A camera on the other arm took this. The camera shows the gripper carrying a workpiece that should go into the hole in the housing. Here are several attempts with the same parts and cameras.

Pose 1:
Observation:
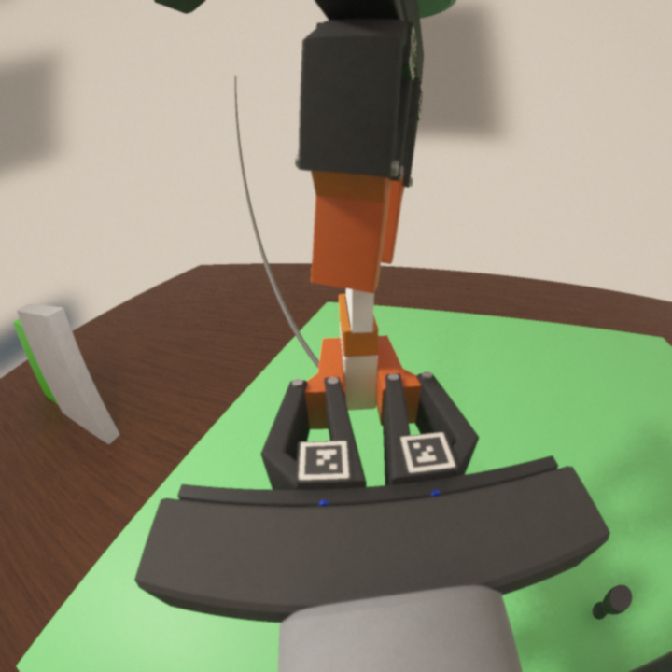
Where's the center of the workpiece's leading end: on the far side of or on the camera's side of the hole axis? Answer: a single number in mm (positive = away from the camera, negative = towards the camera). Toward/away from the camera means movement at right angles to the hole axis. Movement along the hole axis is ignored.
-9
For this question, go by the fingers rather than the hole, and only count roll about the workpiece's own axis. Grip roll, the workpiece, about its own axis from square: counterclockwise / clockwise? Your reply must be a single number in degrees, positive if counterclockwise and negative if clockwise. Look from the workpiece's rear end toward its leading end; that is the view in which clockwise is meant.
+18.1
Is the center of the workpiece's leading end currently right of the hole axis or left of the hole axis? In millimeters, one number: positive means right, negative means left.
+1
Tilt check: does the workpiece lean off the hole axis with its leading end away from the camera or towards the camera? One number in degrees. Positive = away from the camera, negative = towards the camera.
+1.6

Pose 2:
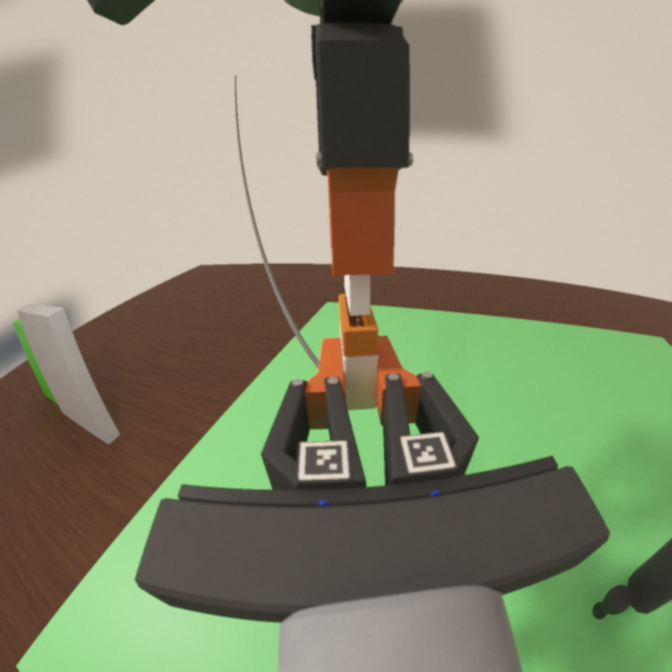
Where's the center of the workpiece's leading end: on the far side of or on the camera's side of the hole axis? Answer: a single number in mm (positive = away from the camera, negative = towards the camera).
0
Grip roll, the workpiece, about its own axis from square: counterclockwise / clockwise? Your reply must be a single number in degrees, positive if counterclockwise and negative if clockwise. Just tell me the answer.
0.0
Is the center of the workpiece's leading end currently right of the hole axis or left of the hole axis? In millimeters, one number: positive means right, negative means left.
0
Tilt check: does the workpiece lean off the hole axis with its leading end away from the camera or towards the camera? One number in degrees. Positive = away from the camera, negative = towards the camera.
0.0

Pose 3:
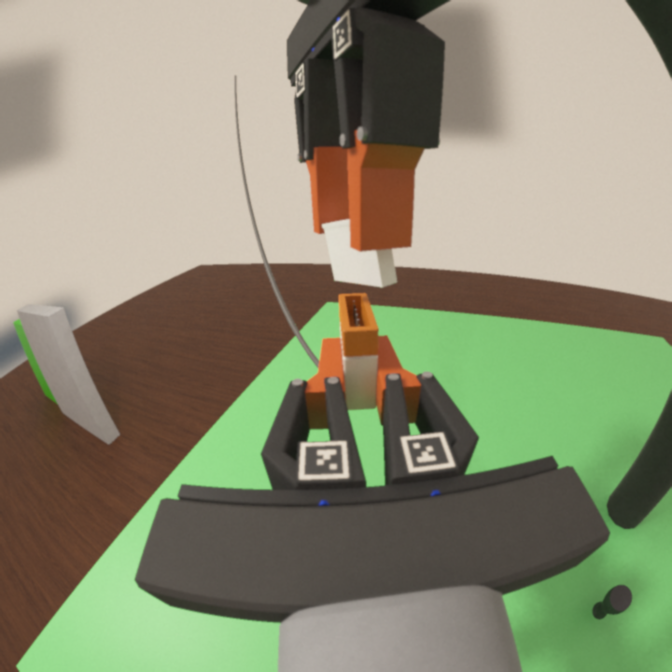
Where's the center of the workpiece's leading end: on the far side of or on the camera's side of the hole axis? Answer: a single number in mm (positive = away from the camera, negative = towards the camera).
+1
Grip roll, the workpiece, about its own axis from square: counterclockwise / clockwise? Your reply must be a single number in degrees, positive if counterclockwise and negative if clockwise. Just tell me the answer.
+12.2
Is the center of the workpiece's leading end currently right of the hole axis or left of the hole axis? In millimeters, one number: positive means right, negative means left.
+4
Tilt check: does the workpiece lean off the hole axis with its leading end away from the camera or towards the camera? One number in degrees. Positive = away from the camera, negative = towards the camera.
-5.0

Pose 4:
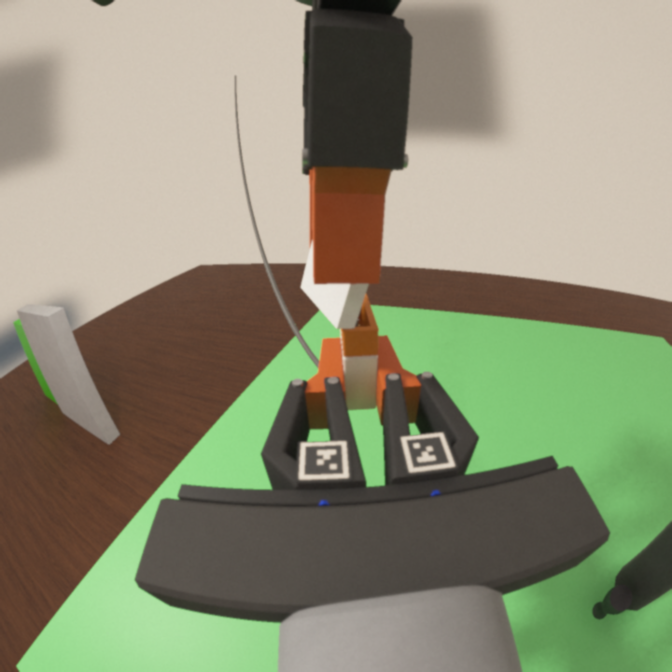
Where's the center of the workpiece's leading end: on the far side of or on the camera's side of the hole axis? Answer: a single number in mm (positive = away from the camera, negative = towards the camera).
-10
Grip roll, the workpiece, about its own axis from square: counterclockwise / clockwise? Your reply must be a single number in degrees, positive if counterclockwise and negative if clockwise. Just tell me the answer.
+22.7
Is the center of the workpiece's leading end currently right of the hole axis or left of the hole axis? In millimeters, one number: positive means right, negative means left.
-15
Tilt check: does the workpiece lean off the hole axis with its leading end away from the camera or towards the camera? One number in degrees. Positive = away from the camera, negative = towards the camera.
+2.2

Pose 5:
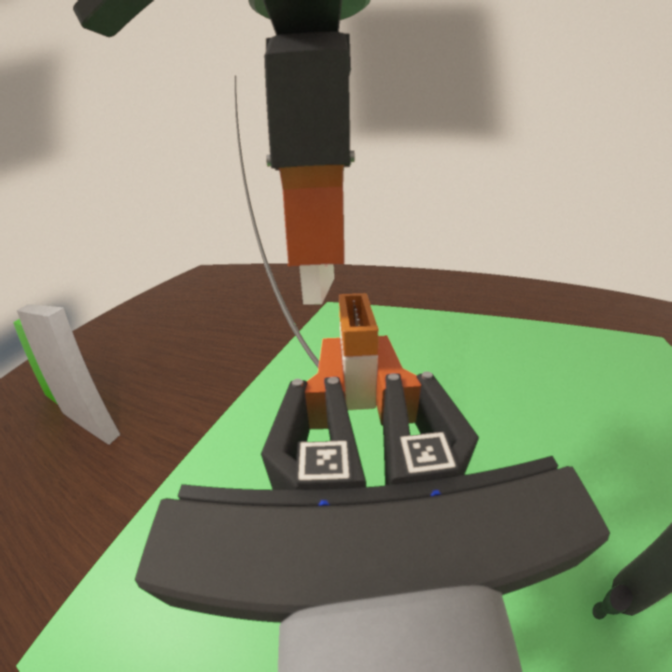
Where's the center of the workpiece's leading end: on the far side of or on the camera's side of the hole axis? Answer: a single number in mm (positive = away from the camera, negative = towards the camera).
+10
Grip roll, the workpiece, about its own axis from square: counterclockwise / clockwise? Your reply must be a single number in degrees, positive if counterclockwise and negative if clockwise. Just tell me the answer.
-9.7
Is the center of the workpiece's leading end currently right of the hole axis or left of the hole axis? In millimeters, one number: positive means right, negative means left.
-17
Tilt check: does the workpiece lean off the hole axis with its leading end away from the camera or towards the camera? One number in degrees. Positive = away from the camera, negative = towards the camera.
0.0

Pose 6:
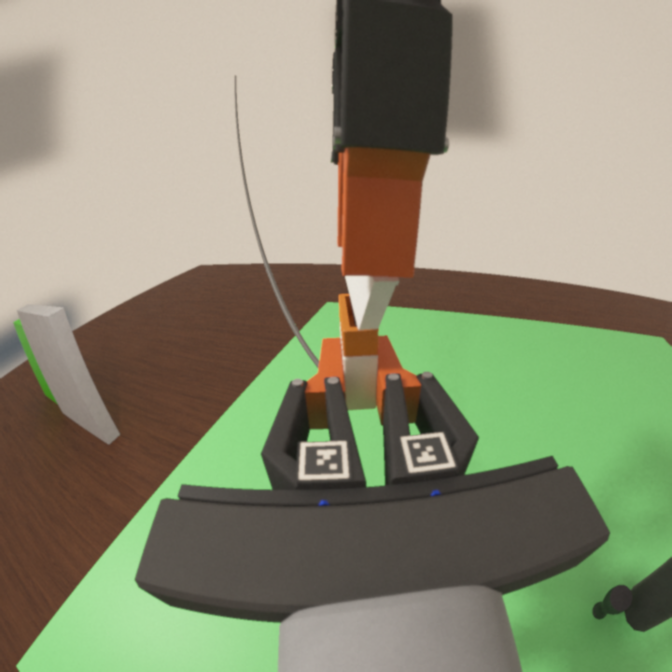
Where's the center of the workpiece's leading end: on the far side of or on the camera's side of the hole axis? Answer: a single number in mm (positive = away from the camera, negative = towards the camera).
-12
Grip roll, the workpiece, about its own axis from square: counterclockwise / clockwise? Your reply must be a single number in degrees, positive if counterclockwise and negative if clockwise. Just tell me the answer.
+11.3
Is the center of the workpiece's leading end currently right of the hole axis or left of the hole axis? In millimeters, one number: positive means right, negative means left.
+1
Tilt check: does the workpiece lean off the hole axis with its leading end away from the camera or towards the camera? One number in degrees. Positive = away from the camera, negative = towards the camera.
+29.6

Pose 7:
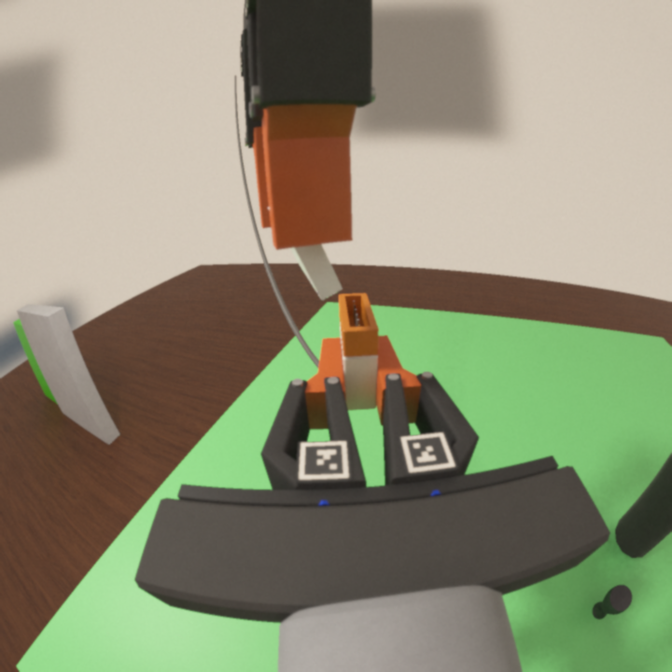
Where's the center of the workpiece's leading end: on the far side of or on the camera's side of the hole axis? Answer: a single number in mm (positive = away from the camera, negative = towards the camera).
-17
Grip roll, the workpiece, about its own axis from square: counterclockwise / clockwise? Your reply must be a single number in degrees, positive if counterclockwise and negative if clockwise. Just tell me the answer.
-1.4
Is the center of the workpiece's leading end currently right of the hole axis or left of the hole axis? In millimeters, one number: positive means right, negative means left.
-17
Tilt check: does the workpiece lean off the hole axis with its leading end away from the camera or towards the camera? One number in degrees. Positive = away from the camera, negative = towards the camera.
+15.2
